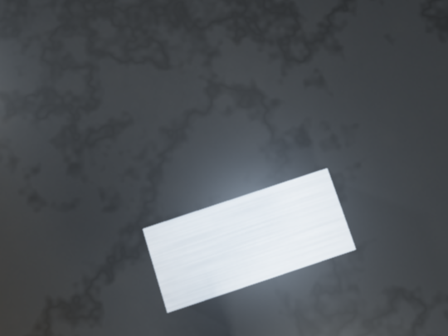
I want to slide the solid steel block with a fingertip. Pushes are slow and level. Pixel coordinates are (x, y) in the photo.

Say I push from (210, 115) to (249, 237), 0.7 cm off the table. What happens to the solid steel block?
It slides along with almost no turn.
